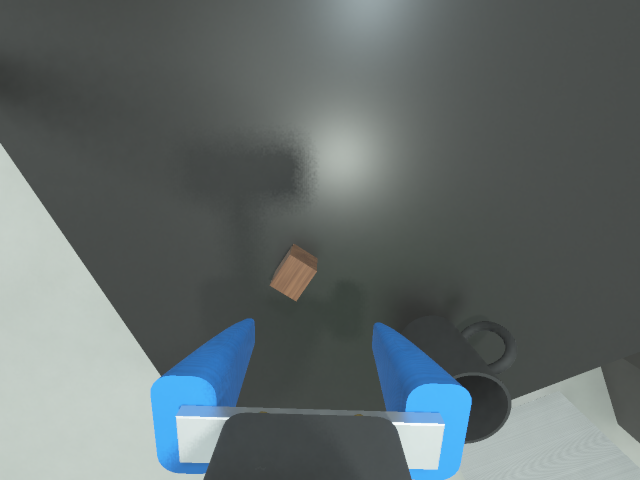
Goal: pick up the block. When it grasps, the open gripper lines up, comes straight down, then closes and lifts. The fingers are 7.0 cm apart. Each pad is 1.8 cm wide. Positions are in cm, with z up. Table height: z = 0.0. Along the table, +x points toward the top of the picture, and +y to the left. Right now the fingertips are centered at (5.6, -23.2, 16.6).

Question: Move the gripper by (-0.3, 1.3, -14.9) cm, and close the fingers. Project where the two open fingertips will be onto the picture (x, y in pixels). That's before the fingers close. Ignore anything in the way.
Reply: (271, 259) and (337, 262)

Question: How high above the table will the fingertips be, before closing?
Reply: 1.7 cm

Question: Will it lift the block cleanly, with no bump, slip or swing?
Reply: Yes.

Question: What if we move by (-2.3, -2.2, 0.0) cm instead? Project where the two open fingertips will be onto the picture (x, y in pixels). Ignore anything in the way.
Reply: (292, 365) and (406, 368)

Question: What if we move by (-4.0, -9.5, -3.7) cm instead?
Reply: (396, 354) and (490, 357)

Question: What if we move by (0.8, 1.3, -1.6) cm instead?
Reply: (239, 306) and (349, 310)

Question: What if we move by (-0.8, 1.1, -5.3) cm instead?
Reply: (254, 304) and (346, 307)

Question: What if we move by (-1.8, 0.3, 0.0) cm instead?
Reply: (251, 358) and (366, 361)

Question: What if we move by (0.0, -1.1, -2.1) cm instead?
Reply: (277, 315) and (384, 318)

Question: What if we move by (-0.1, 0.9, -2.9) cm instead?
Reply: (249, 311) and (352, 314)

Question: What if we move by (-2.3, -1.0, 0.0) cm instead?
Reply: (273, 365) and (388, 369)
